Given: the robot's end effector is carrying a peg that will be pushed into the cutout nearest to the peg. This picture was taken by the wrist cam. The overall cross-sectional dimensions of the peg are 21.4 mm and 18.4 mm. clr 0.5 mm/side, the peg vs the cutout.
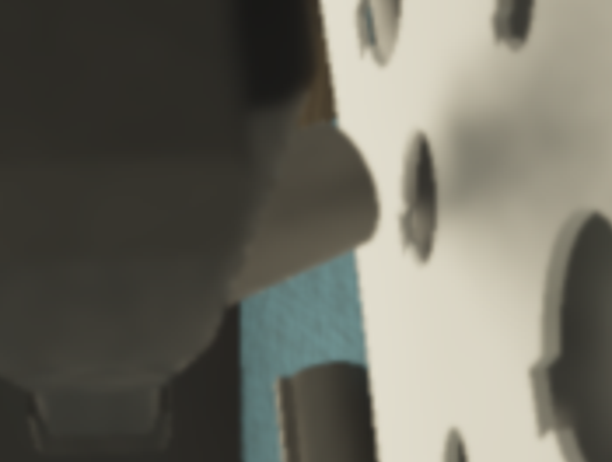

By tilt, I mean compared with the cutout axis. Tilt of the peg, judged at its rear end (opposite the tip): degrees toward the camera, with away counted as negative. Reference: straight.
21.8°
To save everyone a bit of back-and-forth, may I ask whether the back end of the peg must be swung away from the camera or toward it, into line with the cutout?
Away
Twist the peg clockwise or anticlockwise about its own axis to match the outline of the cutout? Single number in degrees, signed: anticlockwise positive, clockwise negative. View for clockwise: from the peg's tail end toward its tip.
-1.9
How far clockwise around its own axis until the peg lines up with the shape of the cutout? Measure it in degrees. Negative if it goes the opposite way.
1.9
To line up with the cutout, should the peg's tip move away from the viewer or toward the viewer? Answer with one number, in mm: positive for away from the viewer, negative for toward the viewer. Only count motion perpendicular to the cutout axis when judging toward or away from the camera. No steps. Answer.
4.7
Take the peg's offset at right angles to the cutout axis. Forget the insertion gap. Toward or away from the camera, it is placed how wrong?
Too much toward the camera
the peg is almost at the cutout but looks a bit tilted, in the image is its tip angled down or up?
its tip is angled up.
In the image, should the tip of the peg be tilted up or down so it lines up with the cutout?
down
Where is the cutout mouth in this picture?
(418, 196)
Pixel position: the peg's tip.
(339, 184)
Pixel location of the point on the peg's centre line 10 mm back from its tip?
(281, 208)
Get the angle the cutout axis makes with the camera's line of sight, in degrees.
75.4
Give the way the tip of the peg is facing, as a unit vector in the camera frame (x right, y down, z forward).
[0.87, -0.34, 0.34]
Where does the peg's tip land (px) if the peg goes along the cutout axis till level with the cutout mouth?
(425, 181)
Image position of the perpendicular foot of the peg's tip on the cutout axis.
(333, 199)
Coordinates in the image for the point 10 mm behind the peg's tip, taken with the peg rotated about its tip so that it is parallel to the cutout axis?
(268, 186)
